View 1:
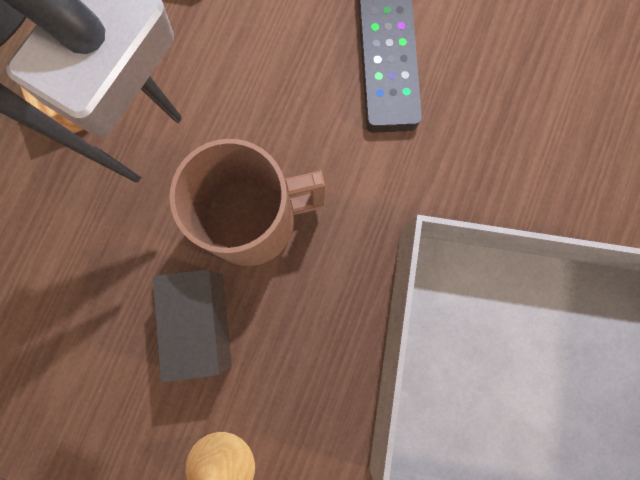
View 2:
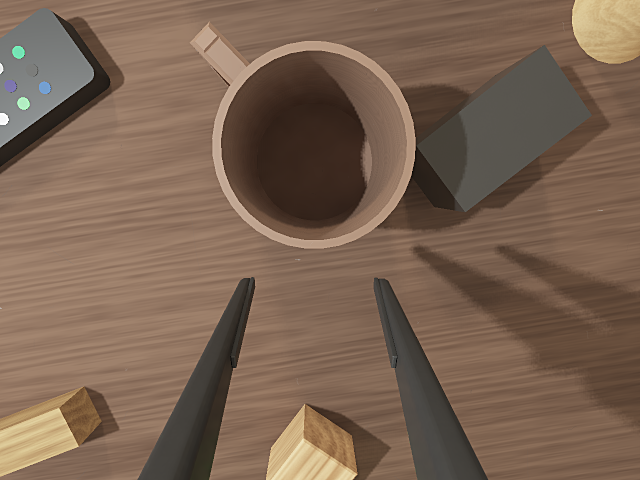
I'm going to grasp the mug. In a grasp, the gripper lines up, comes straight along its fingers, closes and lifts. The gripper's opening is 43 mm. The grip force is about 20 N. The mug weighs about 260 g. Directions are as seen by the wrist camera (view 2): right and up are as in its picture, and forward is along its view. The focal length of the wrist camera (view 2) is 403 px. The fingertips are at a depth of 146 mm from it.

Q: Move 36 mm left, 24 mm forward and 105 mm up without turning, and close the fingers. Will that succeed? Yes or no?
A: No

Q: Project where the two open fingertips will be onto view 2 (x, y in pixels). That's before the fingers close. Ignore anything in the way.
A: (179, 28) and (281, 29)

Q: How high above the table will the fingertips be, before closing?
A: 88 mm

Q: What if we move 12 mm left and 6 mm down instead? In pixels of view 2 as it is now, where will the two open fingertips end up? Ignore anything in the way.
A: (222, 298) and (341, 299)

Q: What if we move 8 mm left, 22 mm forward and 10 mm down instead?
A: (244, 299) and (348, 299)

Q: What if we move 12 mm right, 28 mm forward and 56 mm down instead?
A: (293, 404) and (392, 404)

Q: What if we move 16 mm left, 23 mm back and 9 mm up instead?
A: (192, 261) and (332, 262)

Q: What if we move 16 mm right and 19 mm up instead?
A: (297, 228) and (416, 229)

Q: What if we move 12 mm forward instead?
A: (260, 278) and (369, 279)
